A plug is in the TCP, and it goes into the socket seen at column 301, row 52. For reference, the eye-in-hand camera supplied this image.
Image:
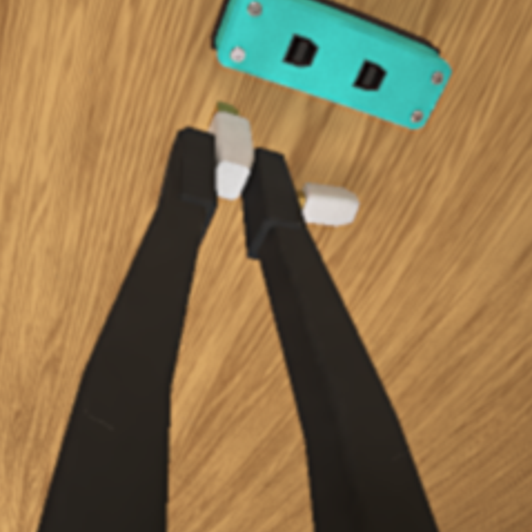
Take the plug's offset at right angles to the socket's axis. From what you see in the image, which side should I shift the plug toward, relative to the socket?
The right
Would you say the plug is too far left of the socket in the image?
Yes
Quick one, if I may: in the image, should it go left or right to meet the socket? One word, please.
right
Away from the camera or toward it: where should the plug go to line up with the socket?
Toward it
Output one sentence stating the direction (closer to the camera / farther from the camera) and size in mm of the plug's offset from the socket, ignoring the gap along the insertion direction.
The plug is 10.9 mm farther from the camera.
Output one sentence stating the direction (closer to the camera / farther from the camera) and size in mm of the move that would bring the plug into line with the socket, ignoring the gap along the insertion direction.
Move it 10.9 mm closer to the camera.
